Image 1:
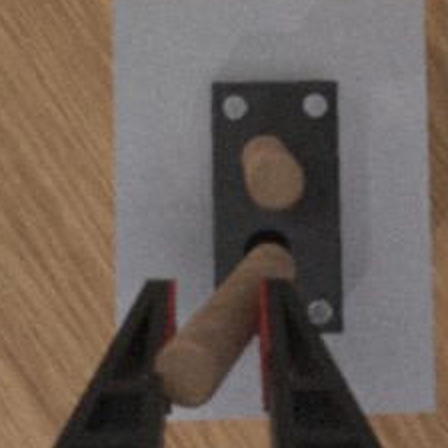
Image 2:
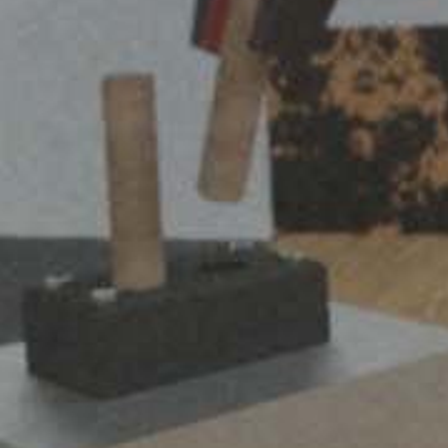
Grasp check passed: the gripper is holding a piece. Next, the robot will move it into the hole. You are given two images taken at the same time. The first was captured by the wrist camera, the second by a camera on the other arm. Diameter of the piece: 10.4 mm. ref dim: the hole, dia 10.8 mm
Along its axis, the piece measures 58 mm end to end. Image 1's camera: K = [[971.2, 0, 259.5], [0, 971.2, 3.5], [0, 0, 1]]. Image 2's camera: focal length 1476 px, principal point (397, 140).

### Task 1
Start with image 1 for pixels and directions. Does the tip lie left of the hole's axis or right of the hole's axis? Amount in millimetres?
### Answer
0 mm
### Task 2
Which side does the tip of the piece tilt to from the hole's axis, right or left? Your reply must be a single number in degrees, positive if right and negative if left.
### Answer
16
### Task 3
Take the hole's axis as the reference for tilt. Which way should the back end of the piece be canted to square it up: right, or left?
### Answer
It should be canted right.
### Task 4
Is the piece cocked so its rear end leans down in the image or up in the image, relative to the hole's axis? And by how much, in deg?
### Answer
down, 5°
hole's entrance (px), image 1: (267, 253)
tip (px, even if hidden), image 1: (271, 267)
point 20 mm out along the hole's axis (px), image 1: (272, 271)
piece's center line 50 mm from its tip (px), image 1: (200, 356)
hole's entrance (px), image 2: (223, 266)
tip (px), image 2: (219, 195)
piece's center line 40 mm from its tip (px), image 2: (253, 11)
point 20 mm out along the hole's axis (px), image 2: (218, 173)
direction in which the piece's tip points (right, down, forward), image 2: [-0.21, 0.94, 0.27]
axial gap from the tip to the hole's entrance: 15 mm
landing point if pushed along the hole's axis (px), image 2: (223, 266)
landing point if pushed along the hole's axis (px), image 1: (267, 253)
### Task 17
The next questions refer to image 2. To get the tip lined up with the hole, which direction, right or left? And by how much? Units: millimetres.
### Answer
0 mm
